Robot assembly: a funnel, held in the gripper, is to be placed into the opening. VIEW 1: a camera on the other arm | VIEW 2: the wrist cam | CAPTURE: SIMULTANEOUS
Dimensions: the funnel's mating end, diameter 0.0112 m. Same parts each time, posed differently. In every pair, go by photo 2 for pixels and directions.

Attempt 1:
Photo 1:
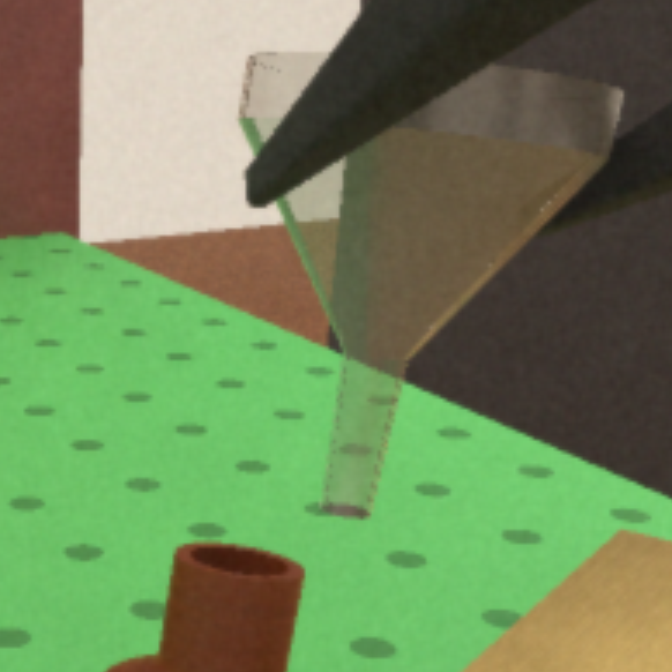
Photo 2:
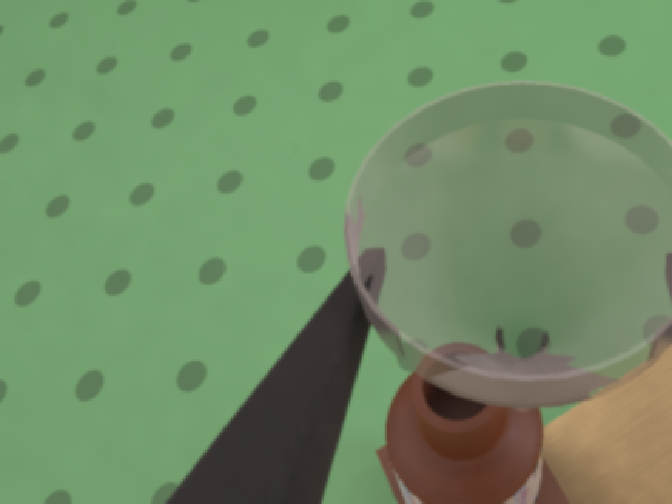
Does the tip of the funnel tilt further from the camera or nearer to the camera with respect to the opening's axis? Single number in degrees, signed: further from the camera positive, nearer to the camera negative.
-1
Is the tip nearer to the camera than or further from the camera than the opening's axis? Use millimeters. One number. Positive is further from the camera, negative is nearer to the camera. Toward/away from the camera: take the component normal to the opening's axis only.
-7.7
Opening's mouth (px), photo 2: [457, 385]

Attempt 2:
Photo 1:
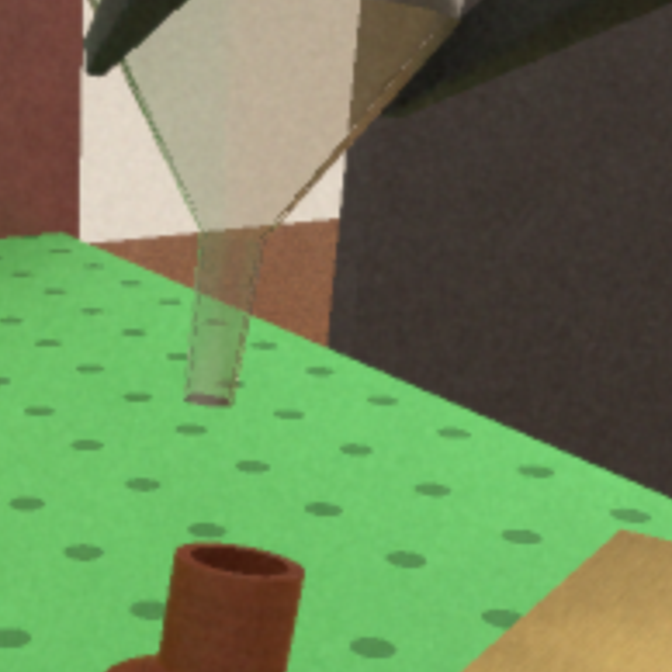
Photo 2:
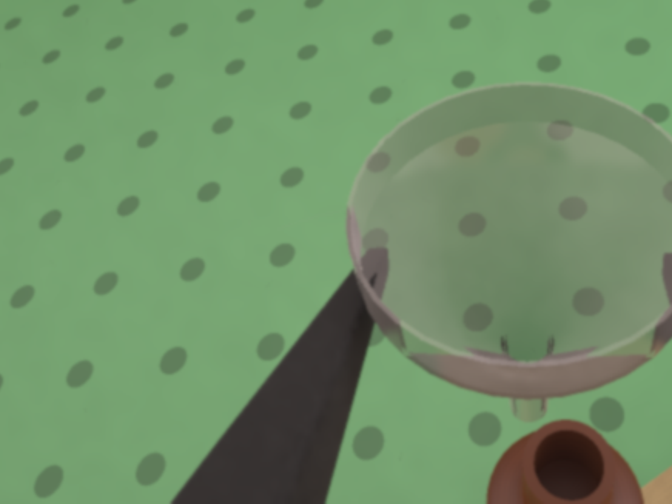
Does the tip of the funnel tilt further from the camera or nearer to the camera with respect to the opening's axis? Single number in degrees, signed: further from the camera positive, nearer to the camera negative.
0
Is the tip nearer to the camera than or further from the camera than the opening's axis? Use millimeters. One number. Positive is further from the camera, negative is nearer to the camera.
1.4
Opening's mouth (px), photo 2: [568, 464]

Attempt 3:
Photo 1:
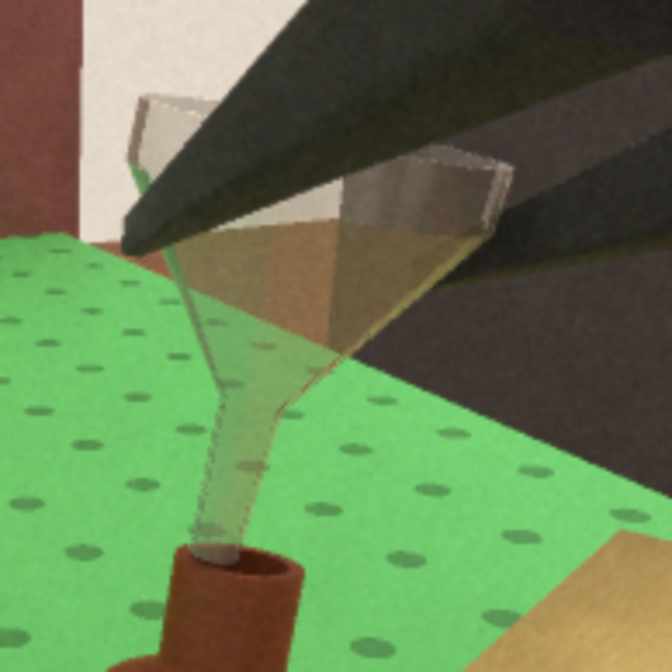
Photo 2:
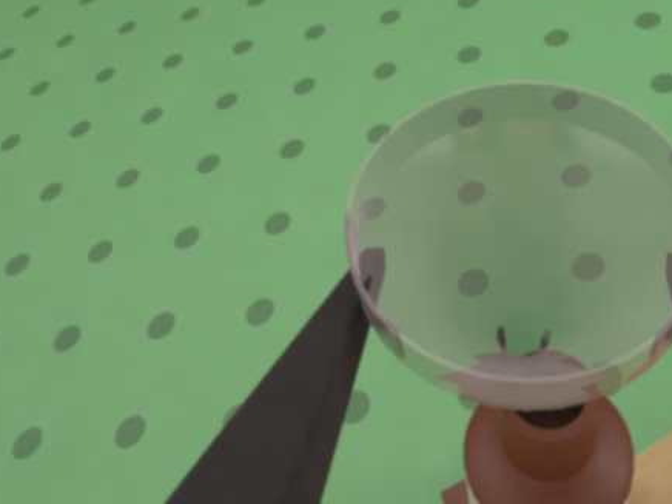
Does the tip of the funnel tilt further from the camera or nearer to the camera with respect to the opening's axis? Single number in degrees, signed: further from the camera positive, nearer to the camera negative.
7
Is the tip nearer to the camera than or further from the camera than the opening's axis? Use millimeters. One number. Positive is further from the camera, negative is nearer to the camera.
0.0
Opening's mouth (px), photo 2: [547, 393]

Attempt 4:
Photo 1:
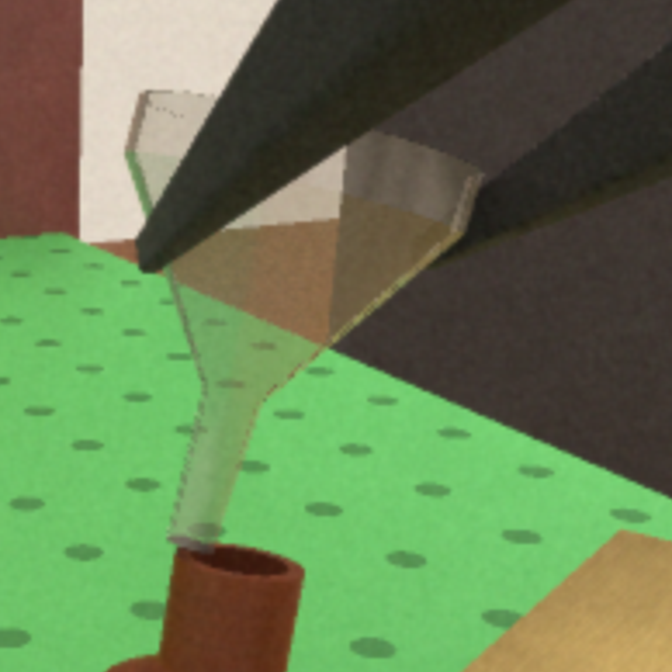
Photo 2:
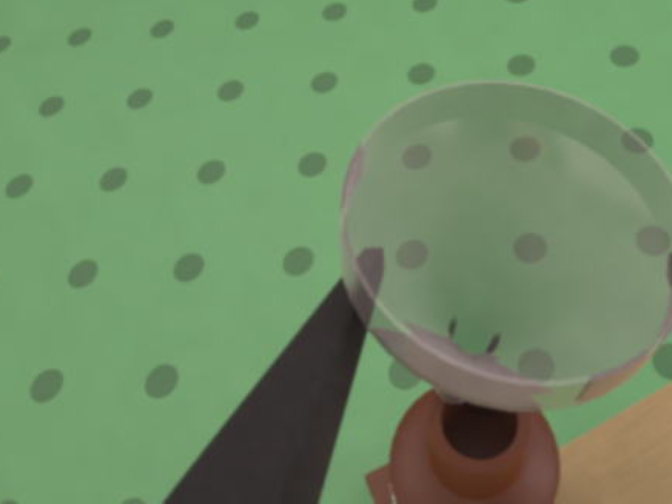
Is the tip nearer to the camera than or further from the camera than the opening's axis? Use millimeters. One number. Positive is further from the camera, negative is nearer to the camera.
7.4
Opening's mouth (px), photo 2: [479, 420]

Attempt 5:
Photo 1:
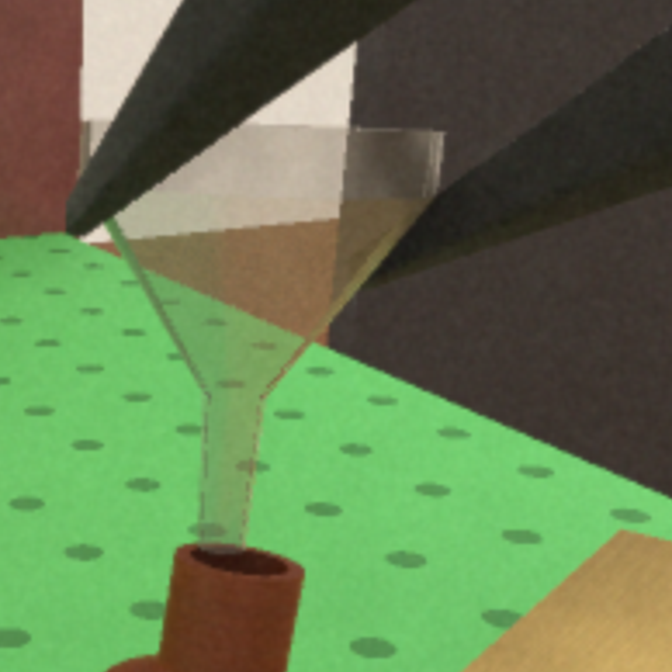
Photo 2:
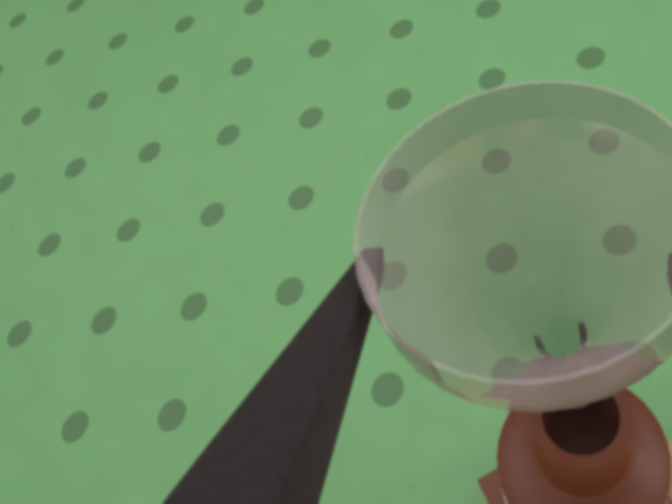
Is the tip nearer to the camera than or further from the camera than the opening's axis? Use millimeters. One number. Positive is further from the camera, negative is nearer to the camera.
5.8
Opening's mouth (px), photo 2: [580, 415]
